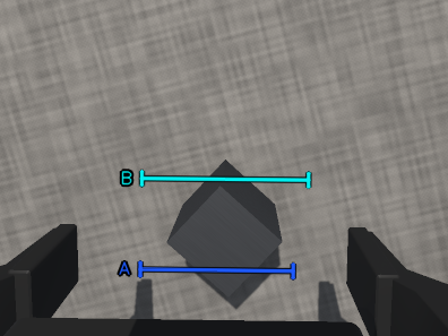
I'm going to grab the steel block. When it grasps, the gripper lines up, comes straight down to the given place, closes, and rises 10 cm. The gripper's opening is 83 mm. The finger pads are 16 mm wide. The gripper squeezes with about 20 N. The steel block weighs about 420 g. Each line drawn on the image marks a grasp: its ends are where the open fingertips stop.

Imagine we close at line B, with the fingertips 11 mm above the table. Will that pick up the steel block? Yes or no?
No
